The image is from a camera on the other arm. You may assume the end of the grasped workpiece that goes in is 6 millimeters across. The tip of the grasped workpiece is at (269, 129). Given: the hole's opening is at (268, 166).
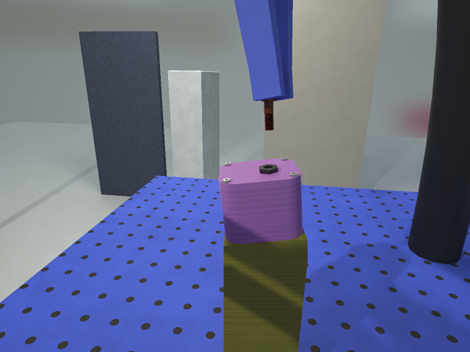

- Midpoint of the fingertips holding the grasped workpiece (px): (273, 99)
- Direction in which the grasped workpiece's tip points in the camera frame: [0.06, 0.94, 0.33]
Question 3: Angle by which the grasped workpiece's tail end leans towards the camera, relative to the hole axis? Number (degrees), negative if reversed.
+0.1
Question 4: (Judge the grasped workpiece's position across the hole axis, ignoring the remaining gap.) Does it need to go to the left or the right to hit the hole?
left
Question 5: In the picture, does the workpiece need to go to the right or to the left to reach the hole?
It needs to go to the left.
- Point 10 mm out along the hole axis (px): (267, 152)
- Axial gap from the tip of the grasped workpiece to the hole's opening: 25 mm
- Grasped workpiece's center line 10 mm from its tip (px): (268, 113)
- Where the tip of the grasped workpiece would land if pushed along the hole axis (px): (271, 167)
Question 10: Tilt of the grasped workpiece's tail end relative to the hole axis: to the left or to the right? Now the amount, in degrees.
1.8° right
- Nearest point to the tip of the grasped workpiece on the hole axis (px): (265, 129)
